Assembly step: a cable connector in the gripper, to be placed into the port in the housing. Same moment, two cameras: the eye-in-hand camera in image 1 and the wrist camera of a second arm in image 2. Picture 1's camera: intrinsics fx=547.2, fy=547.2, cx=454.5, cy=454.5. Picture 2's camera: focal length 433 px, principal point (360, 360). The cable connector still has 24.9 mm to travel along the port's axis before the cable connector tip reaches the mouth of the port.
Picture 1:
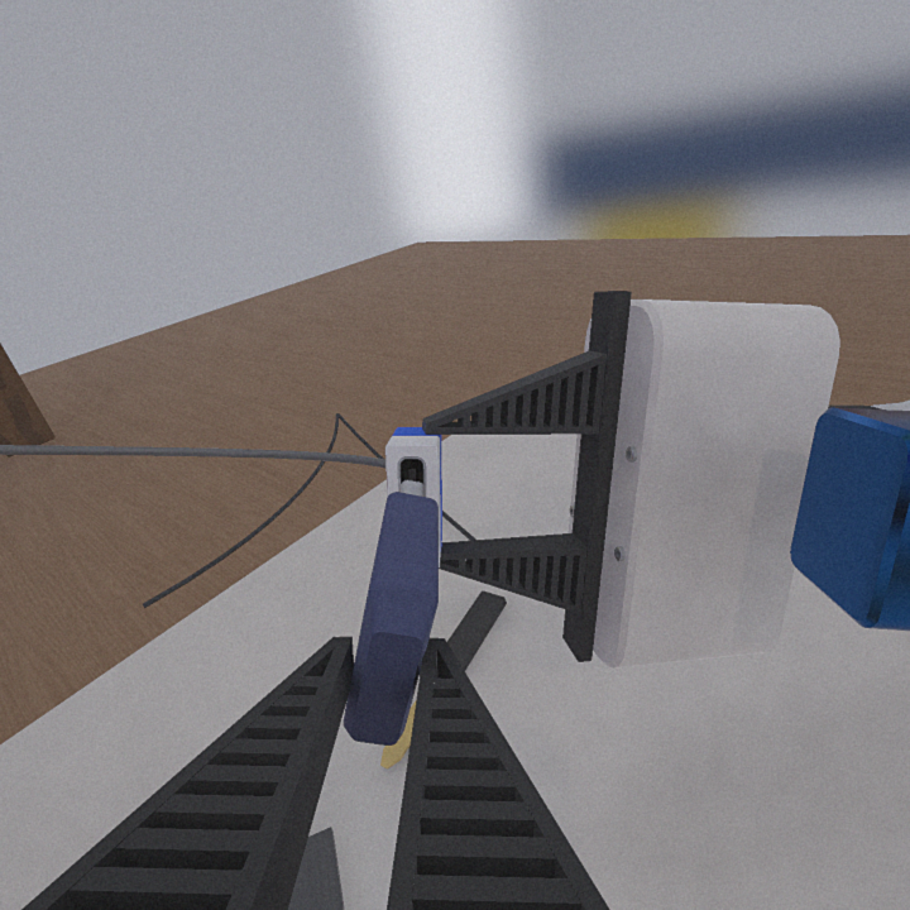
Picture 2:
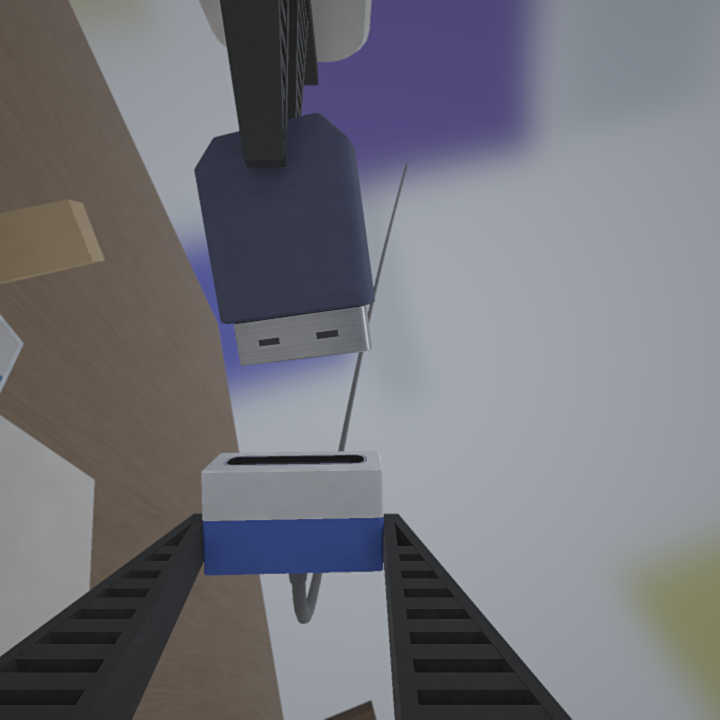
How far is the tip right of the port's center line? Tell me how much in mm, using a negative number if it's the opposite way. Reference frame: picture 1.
-0.8
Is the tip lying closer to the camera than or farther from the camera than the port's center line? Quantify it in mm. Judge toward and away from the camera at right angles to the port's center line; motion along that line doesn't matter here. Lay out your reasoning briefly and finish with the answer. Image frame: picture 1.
Picture 1: tip at (402, 535), port at (412, 509)
Picture 2: tip at (305, 357), port at (296, 460)
Let g be the gap along the axis, d the offset away from picture 1's camera, and s the offset to the right in picture 1
s ≈ -0.8 mm
In picture 1 it looks 7.1 mm out along the axis: 0.38 g + 0.93 d + 0.01 s = 7.1
In picture 2 it looks 23.9 mm out along the axis: 0.96 g + 0.11 d - 0.25 s = 23.9
Solving: g = 25.0 mm, d = -2.6 mm
So: Closer, 2.6 mm
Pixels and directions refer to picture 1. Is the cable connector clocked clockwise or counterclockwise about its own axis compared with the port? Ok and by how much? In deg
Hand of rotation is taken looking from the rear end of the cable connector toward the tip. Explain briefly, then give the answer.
Across its tip, its midline runs from (389, 533) to (415, 537)
Matched to the port, that would run from (389, 535) to (415, 535)
So it's rolled about 13° clockwise
So: Clockwise, 13°
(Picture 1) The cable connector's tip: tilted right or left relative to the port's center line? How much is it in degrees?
Left, 5°
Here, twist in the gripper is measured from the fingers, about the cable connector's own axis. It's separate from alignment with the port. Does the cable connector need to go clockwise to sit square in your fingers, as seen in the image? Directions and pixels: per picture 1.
No
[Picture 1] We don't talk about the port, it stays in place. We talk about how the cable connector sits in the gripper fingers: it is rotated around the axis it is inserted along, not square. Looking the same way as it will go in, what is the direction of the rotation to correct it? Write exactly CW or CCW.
CCW
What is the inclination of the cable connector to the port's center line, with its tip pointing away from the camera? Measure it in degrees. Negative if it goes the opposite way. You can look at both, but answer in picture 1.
-6
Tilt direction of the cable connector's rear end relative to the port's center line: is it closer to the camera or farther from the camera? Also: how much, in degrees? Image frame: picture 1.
Farther, 6°
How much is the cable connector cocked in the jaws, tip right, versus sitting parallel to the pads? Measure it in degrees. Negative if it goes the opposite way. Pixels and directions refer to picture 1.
-3
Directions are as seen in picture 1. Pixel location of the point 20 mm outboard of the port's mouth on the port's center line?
(405, 536)
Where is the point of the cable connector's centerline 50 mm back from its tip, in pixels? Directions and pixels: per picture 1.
(386, 685)
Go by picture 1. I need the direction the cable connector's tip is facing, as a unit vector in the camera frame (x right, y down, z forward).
[-0.03, -0.39, 0.92]
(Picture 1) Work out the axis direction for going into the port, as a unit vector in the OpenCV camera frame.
[0.03, -0.27, 0.96]
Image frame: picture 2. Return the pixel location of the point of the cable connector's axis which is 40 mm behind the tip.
(279, 185)
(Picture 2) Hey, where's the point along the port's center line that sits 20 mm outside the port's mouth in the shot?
(295, 377)
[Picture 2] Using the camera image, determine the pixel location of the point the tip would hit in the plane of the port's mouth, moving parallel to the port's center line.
(306, 459)
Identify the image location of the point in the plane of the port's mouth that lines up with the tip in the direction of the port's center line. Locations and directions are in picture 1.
(412, 502)
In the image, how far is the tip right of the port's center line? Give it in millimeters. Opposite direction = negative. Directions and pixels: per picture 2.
2.5
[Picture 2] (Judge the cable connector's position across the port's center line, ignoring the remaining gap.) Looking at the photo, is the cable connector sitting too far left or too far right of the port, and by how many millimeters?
Too far right, 2.5 mm
